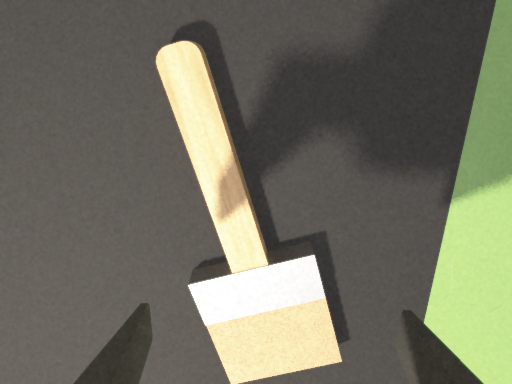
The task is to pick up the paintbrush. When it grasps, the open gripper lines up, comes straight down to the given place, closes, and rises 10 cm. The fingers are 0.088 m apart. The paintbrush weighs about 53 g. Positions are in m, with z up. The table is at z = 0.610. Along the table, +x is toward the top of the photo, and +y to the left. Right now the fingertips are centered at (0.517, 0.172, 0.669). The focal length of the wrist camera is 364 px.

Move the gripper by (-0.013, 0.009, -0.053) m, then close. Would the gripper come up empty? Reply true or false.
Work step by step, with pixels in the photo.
Open fingertips: (163, 268) and (337, 273)
Their height above the table: 0.006 m
Way in: clear.
The fingers overlap it by 0.007 m from their tips.
Width at the pads: 0.067 m
Once gripped, the pads press on it about 10° from head-on.
Weight: about 53 g
Center of mass: (253, 271), 0.002 m horizontally from the middle of where it's gripped
The pads can hold that.
Answer: false

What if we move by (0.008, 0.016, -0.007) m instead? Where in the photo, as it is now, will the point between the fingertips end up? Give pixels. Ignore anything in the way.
(231, 293)

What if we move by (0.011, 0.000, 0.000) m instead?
(275, 298)

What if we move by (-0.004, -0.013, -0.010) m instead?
(306, 312)
